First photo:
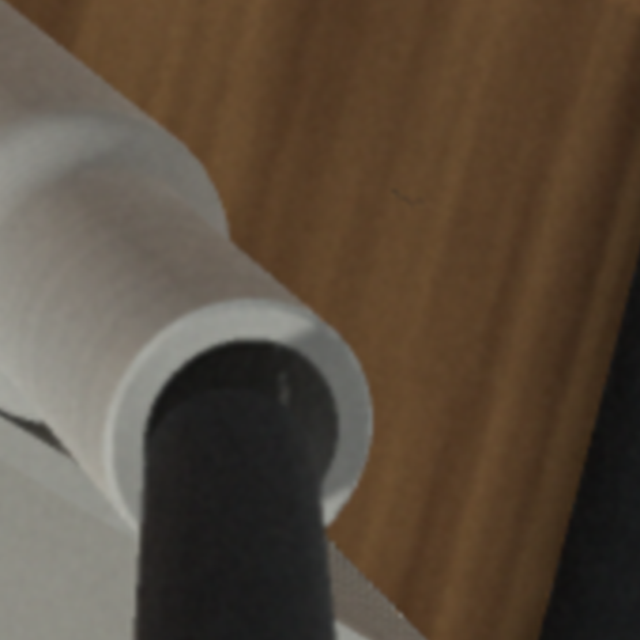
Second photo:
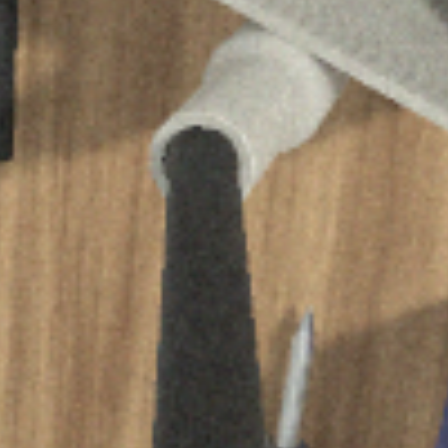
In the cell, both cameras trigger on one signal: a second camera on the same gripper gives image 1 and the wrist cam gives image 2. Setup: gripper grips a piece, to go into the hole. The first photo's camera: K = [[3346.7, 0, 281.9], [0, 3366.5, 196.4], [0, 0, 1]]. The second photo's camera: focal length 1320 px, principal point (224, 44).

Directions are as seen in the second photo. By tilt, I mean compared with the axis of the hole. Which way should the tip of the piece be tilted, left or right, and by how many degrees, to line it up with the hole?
Right, 17 degrees
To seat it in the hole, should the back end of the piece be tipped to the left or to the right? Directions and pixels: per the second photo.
left
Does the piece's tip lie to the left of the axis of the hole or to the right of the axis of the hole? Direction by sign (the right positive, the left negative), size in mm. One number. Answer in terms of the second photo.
1
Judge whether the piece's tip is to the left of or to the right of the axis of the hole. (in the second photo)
right
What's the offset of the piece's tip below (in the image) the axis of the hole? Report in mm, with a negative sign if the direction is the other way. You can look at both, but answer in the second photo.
-1
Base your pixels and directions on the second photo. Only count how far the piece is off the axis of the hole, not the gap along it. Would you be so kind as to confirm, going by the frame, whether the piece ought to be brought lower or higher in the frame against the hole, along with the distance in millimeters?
Lower, 1 mm
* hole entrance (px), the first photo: (241, 437)
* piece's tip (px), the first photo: (231, 472)
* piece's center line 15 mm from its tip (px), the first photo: (233, 563)
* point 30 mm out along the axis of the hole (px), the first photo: (429, 629)
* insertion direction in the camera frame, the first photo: [-0.31, -0.24, 0.92]
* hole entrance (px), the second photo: (200, 164)
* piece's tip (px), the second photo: (203, 160)
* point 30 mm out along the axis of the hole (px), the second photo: (130, 245)
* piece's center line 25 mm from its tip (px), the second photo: (204, 224)
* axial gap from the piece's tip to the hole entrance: 2 mm
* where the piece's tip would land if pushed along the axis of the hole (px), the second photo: (207, 155)
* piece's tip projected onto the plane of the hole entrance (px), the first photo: (220, 461)
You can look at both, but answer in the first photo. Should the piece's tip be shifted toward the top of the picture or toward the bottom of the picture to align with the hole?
up
